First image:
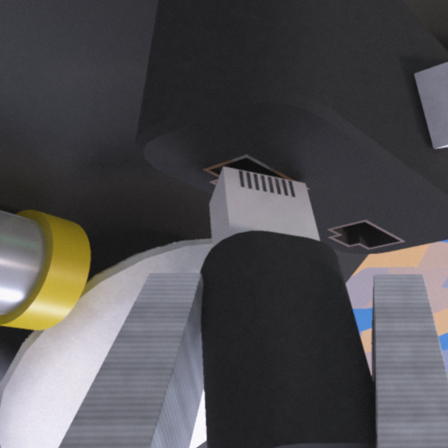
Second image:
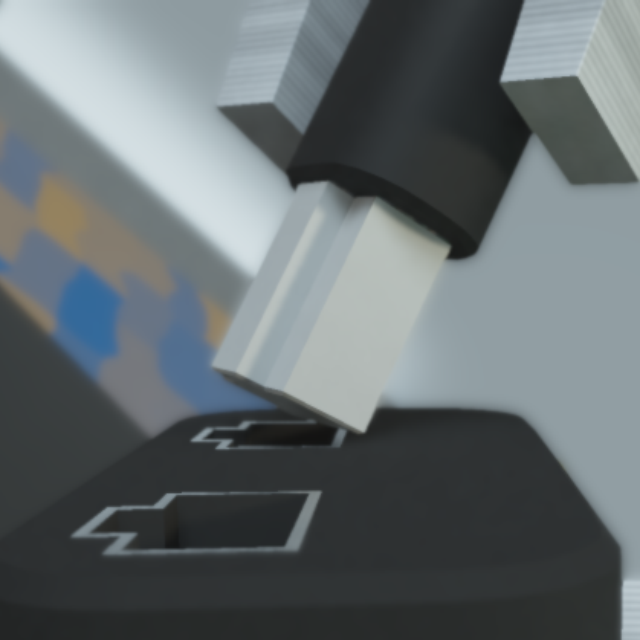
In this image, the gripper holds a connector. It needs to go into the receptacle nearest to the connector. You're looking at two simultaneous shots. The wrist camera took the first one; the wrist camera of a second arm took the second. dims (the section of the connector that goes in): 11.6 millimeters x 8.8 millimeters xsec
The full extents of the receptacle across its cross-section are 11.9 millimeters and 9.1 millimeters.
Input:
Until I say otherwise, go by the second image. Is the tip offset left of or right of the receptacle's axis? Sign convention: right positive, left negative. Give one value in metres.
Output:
0.0001

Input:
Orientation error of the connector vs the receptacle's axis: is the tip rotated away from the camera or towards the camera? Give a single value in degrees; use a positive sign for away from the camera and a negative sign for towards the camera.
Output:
-12

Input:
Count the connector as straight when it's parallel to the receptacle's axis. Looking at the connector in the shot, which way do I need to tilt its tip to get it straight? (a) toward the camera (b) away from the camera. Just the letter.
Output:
b

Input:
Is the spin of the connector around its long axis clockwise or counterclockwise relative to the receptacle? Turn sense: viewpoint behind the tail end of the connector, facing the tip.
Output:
Counterclockwise

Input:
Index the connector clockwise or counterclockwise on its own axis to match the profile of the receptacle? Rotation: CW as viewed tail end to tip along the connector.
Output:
Clockwise

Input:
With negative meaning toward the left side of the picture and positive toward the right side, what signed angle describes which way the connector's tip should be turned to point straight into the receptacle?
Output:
+27°

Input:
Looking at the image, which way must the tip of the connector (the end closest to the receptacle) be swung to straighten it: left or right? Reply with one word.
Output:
right
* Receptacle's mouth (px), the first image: (258, 179)
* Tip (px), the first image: (257, 192)
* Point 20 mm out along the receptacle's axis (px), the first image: (247, 321)
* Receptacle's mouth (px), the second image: (288, 434)
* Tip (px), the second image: (288, 406)
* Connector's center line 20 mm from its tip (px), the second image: (406, 160)
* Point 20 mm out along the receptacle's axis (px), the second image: (279, 145)
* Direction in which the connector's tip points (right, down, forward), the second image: [-0.40, 0.91, -0.13]
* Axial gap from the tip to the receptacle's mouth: 0.0020 m
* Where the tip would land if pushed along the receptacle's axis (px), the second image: (289, 434)
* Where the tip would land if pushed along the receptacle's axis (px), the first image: (258, 179)

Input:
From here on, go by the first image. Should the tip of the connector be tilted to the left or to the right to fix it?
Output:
The tip should be tilted to the right.

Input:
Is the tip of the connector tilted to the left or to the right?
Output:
The tip is tilted to the left.
